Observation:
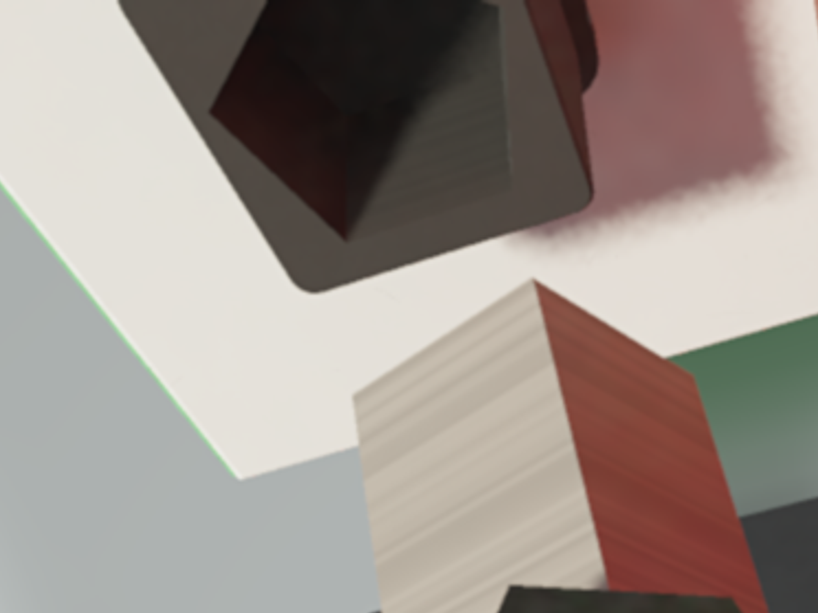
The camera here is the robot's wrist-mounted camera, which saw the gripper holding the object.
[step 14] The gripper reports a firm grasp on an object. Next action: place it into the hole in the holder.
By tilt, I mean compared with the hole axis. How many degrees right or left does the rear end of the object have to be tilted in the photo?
5.7° left.
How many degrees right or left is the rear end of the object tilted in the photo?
5.7° right.
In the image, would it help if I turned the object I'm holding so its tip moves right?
Yes
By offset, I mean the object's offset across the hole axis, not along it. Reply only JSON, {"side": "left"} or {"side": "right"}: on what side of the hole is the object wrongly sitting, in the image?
{"side": "right"}
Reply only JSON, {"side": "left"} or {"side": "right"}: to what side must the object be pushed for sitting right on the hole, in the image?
{"side": "left"}
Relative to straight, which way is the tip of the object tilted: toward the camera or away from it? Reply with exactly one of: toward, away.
away
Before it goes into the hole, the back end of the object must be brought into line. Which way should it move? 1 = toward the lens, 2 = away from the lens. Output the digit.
2
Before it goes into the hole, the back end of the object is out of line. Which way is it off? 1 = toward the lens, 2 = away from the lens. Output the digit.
1
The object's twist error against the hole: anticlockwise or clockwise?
The twist error is clockwise.
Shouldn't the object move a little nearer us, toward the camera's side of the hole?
Yes
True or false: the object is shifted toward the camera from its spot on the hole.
False
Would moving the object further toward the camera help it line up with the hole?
Yes
